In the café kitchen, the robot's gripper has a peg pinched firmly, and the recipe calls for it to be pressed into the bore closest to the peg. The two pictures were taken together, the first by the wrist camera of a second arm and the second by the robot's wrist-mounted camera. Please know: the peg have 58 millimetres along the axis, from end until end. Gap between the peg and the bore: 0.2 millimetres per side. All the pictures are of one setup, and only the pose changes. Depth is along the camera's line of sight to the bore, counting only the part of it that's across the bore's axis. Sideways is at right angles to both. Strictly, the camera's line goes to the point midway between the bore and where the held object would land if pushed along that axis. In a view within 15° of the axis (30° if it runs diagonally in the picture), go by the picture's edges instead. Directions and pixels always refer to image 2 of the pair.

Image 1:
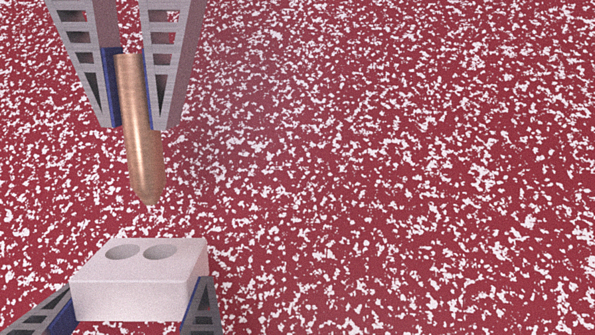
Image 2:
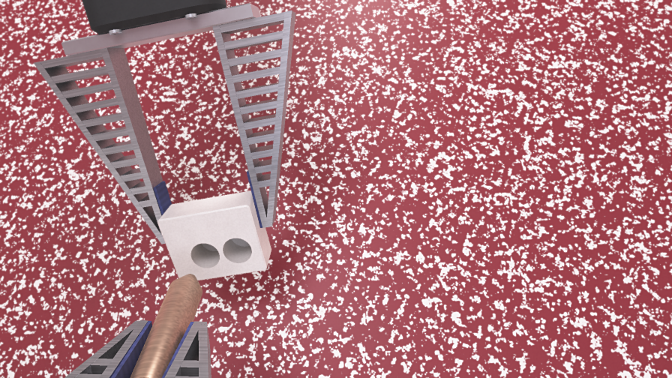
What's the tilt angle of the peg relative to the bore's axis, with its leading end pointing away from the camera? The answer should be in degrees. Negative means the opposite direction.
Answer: -2
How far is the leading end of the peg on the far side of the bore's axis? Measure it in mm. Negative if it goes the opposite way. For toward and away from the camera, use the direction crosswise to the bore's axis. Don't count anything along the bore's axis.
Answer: -2
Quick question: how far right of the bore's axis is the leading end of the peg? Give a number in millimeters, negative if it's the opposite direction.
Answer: -1
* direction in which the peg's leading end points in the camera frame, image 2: [-0.03, -0.46, 0.89]

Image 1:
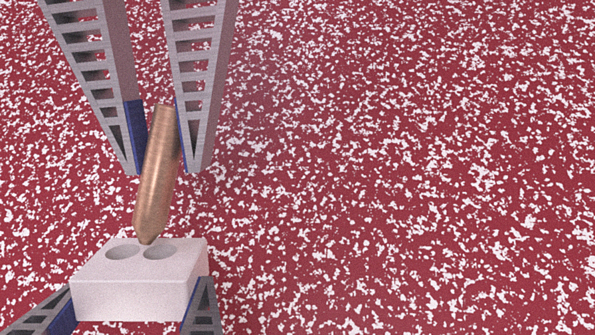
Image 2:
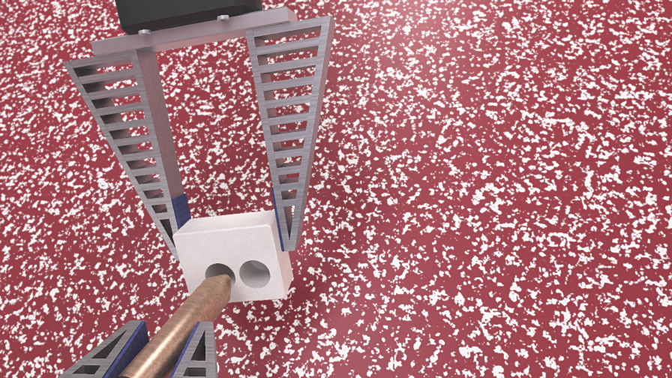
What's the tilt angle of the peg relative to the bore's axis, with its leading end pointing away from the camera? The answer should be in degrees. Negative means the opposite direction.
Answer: -16
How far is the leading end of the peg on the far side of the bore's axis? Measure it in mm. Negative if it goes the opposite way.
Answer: -5
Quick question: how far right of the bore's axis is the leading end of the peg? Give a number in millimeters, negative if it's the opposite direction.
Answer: 3
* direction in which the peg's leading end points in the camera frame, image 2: [0.34, -0.47, 0.81]
